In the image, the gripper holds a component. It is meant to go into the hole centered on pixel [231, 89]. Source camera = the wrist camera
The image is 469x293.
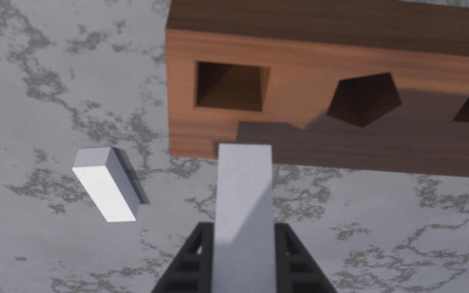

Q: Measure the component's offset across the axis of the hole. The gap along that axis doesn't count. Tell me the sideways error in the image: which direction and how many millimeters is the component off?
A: Right, 4.4 mm
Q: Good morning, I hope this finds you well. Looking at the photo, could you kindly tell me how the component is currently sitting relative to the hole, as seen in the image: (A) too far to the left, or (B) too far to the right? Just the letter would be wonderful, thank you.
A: B
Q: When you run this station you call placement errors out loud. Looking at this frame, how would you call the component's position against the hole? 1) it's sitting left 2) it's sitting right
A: 2
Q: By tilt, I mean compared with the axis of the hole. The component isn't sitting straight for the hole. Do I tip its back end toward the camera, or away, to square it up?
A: Toward
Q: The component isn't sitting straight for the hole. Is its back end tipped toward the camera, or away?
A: Away
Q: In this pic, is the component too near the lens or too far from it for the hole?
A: Too far
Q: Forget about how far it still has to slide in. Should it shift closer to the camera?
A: Yes
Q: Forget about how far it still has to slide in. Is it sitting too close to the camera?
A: No
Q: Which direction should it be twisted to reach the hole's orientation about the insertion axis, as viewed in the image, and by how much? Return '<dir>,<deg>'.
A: clockwise,5
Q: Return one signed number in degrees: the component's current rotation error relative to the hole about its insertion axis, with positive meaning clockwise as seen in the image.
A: -5
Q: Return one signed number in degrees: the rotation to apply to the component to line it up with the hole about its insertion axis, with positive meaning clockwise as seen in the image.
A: 5
